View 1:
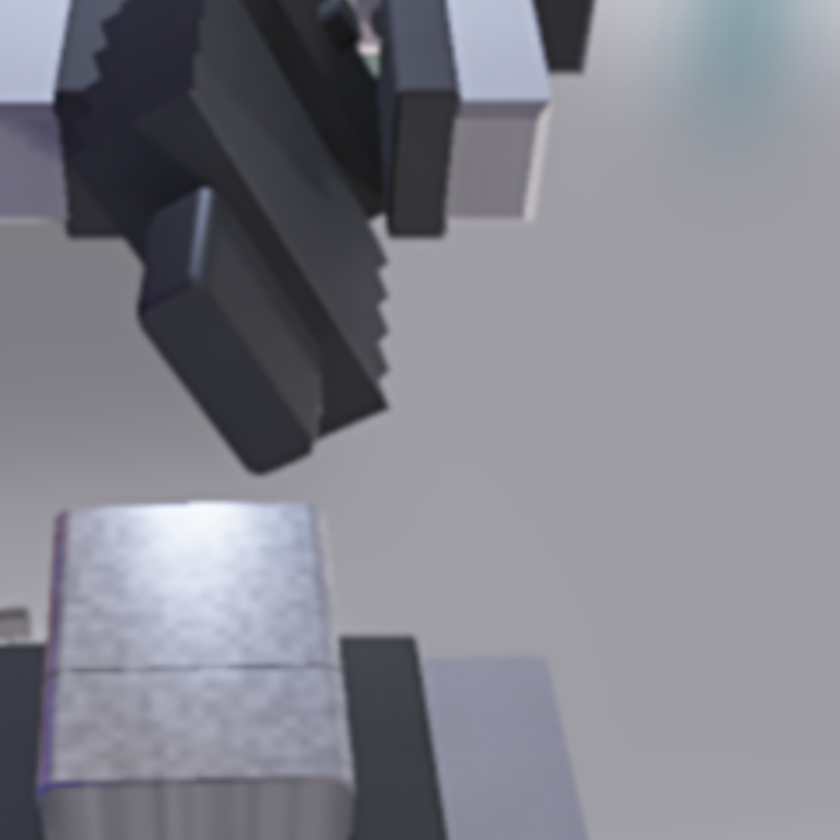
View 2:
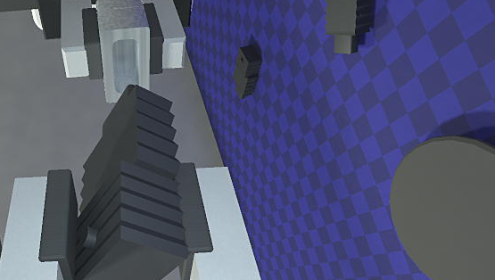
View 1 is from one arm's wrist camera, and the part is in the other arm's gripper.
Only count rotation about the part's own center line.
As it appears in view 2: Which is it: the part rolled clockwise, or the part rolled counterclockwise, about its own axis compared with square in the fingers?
clockwise
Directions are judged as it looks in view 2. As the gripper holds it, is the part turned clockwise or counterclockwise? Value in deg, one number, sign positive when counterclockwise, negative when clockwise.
-31
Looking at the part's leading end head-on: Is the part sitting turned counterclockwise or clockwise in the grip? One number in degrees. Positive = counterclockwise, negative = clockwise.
31
